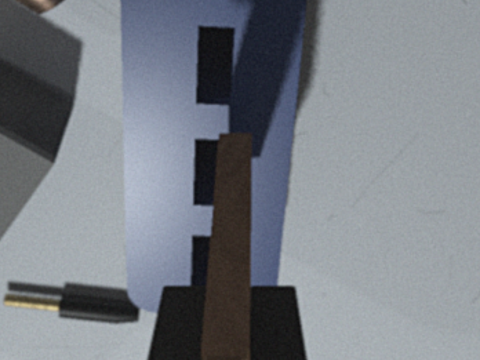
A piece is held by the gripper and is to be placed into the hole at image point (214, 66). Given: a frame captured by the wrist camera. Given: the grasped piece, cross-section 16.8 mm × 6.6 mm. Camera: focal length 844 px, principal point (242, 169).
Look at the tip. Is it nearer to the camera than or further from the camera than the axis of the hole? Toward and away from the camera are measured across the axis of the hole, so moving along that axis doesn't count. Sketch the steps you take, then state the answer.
Tip at (235, 167), hole at (214, 66)
Gap along the axis ≈ 7.7 mm
Pushed straight in, it lands at (235, 148)
Its miss has a component of 80.7 px further from the camera
Scale that way ≈ 4.19 px/mm
Offset = 80.7 / 4.19 = 19.3 mm
Final answer: further

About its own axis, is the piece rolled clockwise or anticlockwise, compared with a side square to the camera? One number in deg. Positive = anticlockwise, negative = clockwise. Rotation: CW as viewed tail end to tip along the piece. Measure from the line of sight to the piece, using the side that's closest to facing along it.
+3

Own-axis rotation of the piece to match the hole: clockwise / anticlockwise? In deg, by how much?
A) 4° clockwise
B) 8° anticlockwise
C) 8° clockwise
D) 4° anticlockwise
A

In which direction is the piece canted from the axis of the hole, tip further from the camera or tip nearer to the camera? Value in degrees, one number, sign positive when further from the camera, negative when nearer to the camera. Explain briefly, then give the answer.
Tip at (235, 167)
50 mm back along its center line: (229, 323)
If it were straight, that would be at (235, 335)
The difference has a component of 11.3 px nearer to the camera
At about 4.68 px/mm, that's 11.3 / 4.68 = 2.4 mm
Its tail end leans asin(2.4 / 50) = 3° that way, so its tip points further from the camera
Final answer: +3

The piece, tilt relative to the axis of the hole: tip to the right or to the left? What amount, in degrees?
1° right

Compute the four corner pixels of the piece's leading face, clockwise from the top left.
(223, 134), (247, 134), (247, 198), (224, 198)

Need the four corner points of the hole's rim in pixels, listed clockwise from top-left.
(198, 25), (235, 27), (230, 105), (195, 104)

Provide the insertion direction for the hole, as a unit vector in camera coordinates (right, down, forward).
[-0.01, -0.54, 0.84]

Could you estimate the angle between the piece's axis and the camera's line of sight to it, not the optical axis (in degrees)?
30

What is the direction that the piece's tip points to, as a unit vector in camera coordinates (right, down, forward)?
[0.01, -0.50, 0.87]

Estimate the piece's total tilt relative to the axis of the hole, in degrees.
3
